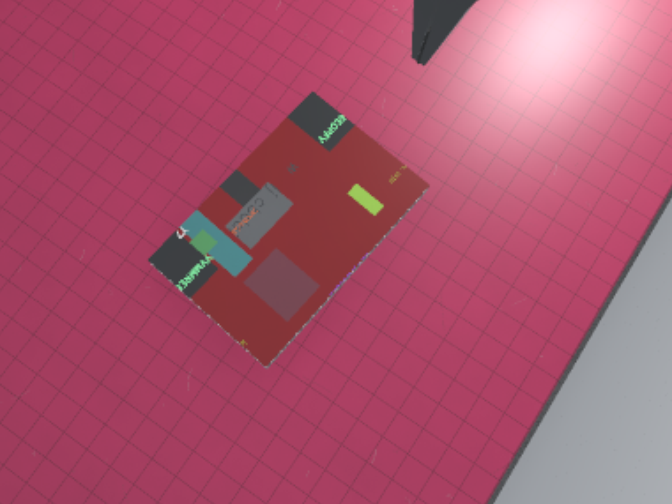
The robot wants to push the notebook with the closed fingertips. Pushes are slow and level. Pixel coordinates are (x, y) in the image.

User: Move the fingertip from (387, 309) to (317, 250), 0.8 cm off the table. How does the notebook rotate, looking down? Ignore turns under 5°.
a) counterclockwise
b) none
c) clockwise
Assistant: b
